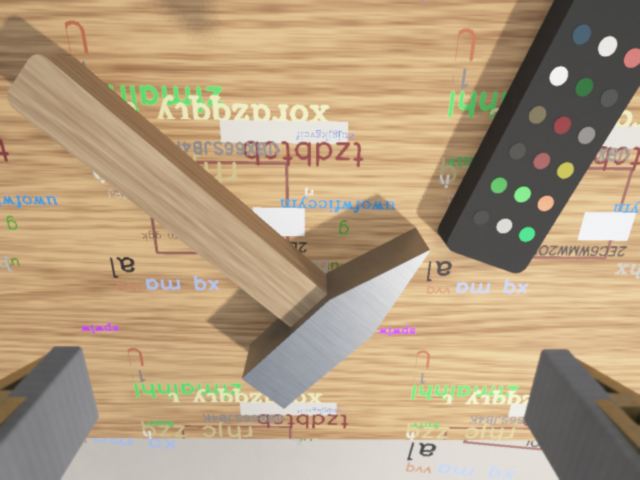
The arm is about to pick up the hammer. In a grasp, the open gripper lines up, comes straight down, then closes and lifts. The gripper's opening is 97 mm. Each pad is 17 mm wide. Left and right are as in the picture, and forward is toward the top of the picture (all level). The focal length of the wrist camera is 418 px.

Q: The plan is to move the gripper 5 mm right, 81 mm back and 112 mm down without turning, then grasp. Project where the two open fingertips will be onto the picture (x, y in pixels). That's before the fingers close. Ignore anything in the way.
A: (235, 357) and (413, 358)

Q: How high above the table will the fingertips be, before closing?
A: 11 mm

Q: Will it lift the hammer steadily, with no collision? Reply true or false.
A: false

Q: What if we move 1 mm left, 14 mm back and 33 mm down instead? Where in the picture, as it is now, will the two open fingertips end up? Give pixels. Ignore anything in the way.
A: (151, 343) and (466, 345)

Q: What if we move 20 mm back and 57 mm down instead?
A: (181, 315) and (446, 317)

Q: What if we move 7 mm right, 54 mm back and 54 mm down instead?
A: (206, 397) and (455, 398)
